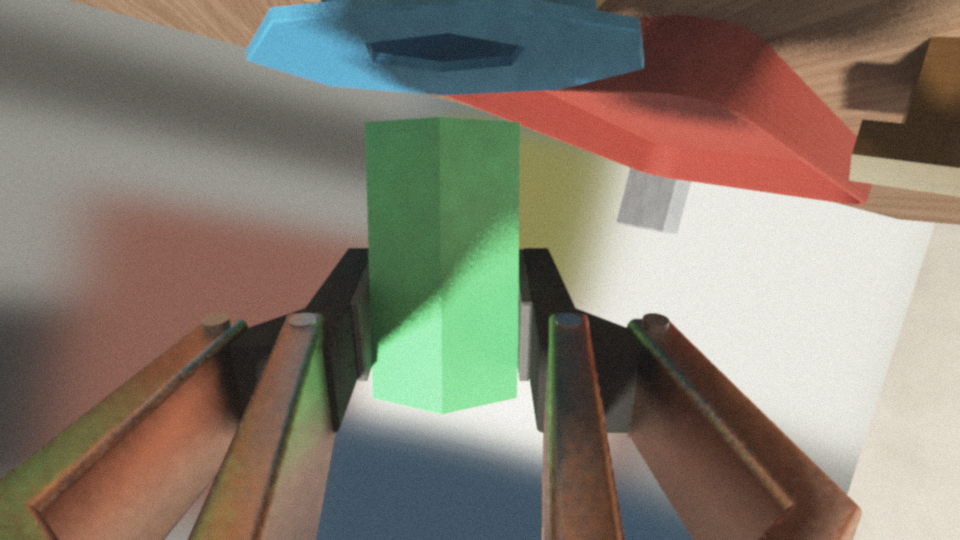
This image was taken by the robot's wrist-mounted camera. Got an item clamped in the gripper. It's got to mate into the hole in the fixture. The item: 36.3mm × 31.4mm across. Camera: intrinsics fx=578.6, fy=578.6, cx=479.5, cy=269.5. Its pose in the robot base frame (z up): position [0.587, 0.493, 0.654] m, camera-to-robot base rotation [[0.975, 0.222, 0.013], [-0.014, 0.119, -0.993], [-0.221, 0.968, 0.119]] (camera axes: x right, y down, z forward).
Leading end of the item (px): (445, 126)
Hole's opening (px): (444, 55)
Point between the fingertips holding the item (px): (449, 283)
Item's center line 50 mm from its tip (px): (446, 349)
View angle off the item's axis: 84°
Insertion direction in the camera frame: [0.00, -0.99, -0.14]
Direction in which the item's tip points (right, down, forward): [0.00, -0.99, -0.14]
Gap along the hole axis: 14.7 mm
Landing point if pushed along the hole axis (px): (444, 56)
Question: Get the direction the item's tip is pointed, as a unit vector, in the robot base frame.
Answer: [-0.22, 0.03, -0.97]
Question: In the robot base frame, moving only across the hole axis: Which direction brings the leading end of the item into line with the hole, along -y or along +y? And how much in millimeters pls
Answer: +y, 1.0 mm
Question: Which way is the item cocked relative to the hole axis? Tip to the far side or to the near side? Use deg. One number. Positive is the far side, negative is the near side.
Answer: 0
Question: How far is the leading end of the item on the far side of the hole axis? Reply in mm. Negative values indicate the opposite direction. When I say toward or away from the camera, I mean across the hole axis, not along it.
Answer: 1.0
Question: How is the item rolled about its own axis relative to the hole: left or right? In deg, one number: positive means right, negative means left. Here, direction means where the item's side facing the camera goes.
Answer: -6
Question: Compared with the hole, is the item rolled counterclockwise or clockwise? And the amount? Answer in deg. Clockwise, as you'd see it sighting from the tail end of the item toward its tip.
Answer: Counterclockwise, 6°
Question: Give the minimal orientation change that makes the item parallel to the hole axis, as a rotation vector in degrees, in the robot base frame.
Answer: [0, 0, 0]
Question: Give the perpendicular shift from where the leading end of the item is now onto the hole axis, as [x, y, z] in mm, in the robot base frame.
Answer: [0.1, 1.0, 0.0]
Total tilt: 0°
